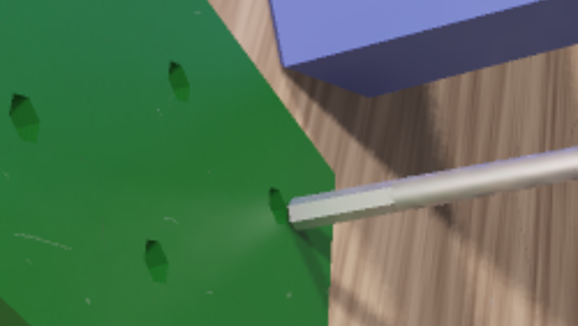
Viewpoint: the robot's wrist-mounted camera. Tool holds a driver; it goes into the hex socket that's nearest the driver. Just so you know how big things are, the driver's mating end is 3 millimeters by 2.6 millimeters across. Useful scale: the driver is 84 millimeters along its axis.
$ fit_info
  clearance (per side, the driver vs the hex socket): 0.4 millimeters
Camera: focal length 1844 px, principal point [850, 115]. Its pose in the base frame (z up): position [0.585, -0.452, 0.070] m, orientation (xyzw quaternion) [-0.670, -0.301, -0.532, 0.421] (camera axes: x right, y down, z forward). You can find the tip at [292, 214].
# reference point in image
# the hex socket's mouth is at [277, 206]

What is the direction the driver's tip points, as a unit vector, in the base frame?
[-0.07, 0.00, -1.00]

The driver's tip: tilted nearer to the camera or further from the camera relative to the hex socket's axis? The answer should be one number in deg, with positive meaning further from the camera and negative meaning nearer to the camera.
-2

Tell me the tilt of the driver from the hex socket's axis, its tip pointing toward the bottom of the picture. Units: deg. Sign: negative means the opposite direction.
-4

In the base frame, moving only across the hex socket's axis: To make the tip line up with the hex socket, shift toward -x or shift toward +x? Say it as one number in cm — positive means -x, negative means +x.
0.20

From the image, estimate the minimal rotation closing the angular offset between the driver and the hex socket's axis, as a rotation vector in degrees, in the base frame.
[0, -4, 0]

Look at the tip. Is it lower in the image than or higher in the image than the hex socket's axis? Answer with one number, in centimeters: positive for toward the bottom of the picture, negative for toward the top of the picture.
0.11

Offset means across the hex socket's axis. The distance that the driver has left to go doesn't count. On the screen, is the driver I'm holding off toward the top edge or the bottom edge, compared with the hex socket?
bottom

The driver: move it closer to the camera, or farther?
Closer

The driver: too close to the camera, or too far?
Too far

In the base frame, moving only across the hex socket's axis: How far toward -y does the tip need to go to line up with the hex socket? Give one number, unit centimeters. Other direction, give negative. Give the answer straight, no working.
0.16
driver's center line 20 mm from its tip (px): [502, 176]
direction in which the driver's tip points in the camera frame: [-0.98, 0.18, 0.05]

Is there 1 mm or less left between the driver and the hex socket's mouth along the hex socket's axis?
yes
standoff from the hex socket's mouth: 0.02 cm
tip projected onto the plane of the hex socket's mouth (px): [290, 215]
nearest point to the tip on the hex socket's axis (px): [280, 205]
